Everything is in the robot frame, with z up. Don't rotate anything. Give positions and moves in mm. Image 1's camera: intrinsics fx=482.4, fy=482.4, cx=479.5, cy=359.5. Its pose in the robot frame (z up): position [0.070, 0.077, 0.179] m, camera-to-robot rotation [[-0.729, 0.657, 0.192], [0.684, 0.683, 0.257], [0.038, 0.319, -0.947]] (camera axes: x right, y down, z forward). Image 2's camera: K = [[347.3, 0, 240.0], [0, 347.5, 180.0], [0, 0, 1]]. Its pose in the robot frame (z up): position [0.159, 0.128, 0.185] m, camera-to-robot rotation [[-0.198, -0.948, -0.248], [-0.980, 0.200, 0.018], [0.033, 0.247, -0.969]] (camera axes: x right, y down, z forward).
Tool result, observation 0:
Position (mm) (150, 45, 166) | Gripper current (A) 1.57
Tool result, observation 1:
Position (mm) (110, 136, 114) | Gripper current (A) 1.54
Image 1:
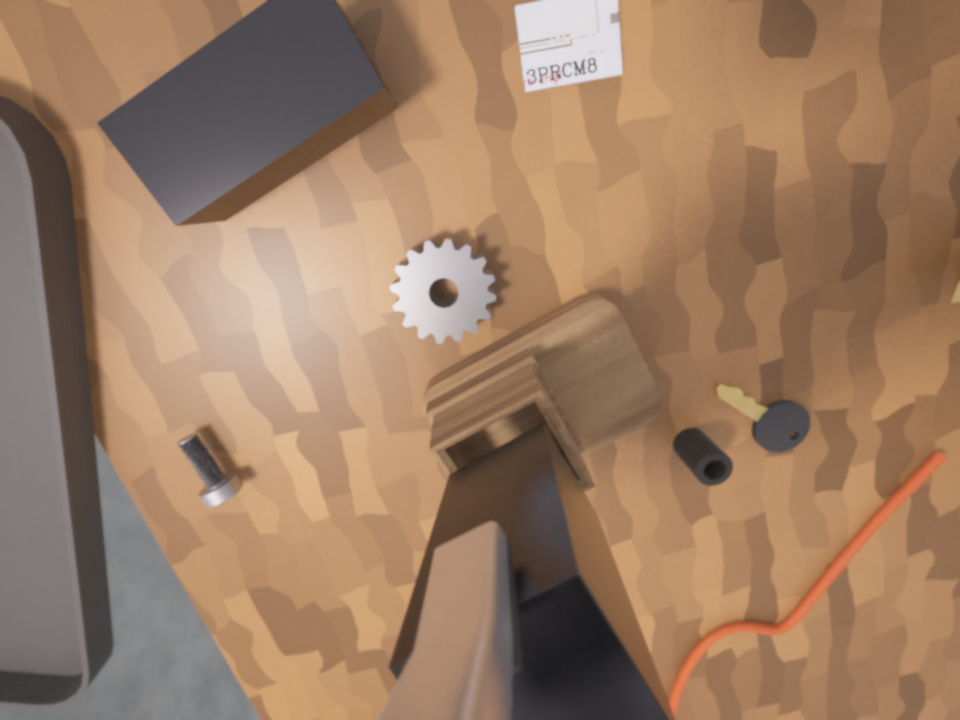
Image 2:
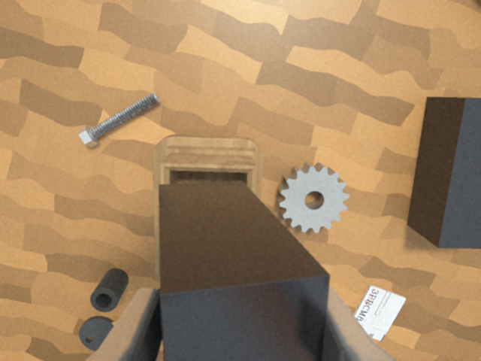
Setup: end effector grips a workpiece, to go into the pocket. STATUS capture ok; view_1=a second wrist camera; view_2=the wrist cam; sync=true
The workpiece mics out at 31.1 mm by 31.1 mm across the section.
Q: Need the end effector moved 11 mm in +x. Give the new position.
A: (121, 136, 114)
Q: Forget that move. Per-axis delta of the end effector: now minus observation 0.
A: (-40, 91, -52)
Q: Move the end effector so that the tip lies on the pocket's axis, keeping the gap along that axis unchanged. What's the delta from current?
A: (0, -2, 0)
